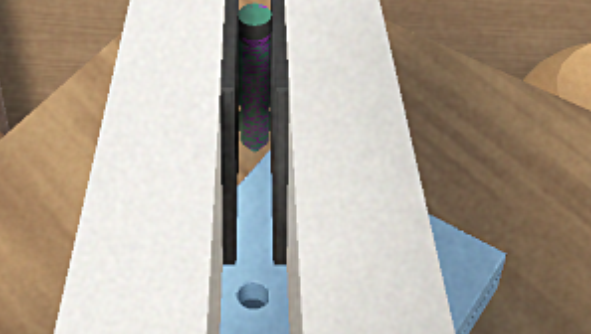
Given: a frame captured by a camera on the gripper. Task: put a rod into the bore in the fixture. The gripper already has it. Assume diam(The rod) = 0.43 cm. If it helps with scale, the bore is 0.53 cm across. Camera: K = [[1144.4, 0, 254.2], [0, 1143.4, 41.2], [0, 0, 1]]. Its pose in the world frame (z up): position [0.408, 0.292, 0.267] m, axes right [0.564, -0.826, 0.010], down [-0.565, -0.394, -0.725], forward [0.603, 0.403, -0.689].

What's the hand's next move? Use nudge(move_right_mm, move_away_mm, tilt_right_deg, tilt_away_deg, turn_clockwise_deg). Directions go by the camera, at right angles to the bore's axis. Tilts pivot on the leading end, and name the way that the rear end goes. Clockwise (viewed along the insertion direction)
nudge(0.1, -0.1, 1, 0, 0)
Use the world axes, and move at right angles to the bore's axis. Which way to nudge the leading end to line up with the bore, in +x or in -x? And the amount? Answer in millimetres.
0.0 mm
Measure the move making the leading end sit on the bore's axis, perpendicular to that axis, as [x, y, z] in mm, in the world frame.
[0.0, -0.2, 0.0]
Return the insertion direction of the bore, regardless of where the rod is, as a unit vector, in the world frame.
[0.00, 0.00, -1.00]
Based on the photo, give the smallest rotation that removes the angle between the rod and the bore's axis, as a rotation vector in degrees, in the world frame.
[1, 0, 0]
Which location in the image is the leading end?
(254, 149)
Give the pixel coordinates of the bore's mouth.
(253, 294)
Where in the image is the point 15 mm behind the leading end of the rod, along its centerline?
(254, 76)
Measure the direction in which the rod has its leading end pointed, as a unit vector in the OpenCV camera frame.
[0.00, 0.73, 0.68]
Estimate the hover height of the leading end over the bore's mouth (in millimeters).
36.8
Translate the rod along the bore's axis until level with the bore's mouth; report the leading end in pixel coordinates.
(252, 294)
